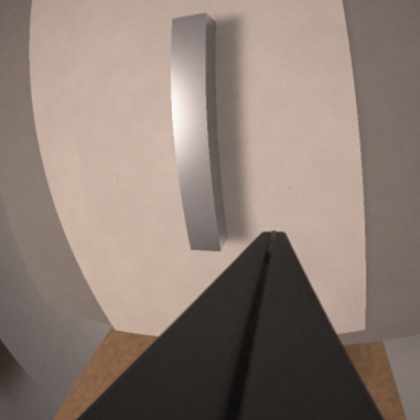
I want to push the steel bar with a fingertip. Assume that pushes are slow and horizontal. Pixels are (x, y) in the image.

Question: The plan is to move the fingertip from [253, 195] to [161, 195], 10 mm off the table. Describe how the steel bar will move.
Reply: It slides, and turns clockwise by about 35° (seen from above).
